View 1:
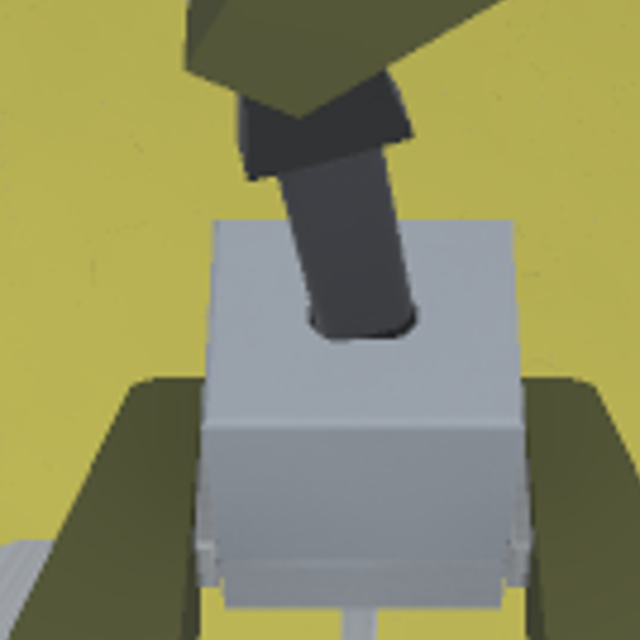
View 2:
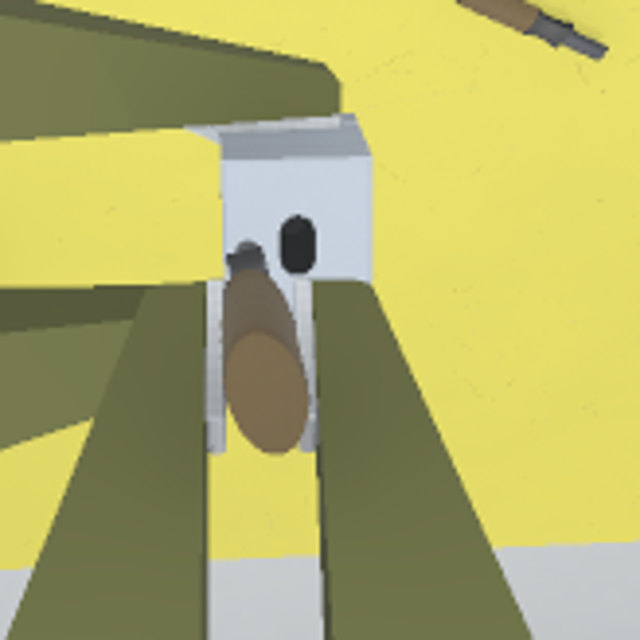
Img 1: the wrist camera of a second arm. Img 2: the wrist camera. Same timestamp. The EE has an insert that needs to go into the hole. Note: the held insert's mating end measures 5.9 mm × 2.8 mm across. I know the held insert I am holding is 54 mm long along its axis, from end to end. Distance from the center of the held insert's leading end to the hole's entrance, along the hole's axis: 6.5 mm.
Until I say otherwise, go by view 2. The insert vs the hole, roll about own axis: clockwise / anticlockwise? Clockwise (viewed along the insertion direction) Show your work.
Across its tip, its midline runs from [238, 269] to [264, 263]
Matched to the hole, that would run from [238, 266] to [264, 266]
So it's rolled about 13° anticlockwise
Answer: anticlockwise
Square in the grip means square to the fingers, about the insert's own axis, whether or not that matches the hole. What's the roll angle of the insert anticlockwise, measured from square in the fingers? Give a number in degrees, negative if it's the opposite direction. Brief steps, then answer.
Across its tip, its midline runs from [238, 269] to [264, 263]
Square in the fingers, that would run from [238, 266] to [264, 266]
So it's rolled about 13° anticlockwise
Answer: 13
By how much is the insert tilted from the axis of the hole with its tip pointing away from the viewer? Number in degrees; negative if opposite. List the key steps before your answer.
If it were straight, the insert would be seen about 18° from end-on
It's seen about 10° from end-on
Its rear end leans 18 - 10 = 8° toward the viewer, so its tip points away from the viewer
Answer: 8
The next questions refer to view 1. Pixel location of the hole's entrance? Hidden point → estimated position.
[362, 314]
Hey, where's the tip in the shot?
[365, 317]
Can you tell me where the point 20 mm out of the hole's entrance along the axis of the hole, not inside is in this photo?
[362, 88]
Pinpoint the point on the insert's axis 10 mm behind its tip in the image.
[340, 206]
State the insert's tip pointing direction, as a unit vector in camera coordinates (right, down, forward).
[0.14, 0.55, 0.82]
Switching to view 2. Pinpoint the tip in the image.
[251, 266]
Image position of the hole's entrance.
[297, 245]
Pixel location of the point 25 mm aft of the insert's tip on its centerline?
[257, 313]
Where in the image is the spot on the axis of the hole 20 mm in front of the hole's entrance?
[309, 304]
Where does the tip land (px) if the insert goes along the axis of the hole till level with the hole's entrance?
[249, 248]
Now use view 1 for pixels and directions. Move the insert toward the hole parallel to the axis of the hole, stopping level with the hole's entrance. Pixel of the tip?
[365, 383]
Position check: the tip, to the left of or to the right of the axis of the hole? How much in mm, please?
0.1 mm right
